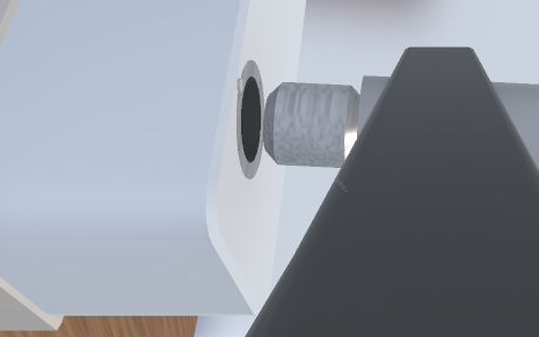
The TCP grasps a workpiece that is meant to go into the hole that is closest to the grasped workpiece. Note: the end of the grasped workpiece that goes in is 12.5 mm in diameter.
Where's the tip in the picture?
(268, 122)
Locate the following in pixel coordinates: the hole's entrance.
(251, 119)
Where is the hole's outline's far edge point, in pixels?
(260, 119)
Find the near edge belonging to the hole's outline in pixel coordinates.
(240, 119)
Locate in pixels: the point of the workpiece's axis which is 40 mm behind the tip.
(532, 135)
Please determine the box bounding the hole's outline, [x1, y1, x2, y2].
[240, 76, 260, 162]
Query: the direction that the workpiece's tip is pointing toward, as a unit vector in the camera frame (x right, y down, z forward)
[-1.00, -0.05, -0.02]
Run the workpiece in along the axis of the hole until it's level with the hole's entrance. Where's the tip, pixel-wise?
(249, 122)
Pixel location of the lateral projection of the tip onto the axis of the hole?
(270, 119)
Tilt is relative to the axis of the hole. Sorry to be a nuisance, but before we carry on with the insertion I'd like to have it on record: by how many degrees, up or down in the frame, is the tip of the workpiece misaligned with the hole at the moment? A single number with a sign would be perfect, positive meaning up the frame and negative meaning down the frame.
+2.8°
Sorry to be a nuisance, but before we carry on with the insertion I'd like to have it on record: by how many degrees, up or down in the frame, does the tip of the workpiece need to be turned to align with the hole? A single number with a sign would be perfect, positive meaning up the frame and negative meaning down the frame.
-2.8°
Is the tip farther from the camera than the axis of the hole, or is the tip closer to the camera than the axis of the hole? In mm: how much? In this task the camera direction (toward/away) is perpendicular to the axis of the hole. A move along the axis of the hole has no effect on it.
closer, 1 mm
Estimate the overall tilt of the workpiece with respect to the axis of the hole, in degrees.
3.0°
